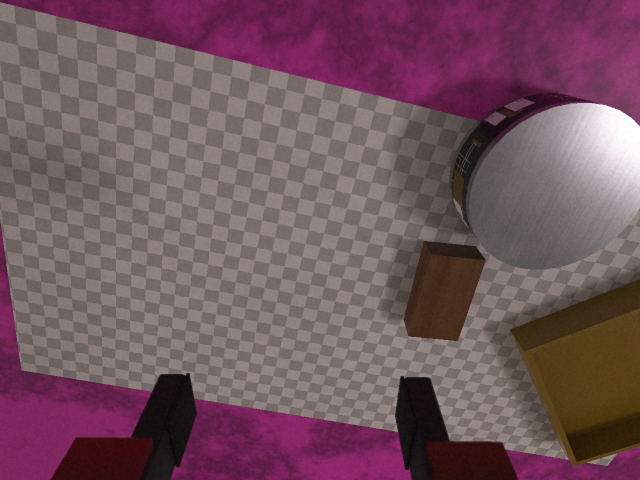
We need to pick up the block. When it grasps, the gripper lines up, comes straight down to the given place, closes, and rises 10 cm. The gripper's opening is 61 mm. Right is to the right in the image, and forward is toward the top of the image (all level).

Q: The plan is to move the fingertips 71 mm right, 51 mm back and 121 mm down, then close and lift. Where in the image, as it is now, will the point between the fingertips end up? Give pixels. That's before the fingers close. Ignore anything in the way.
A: (423, 298)

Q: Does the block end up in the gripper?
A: Yes.
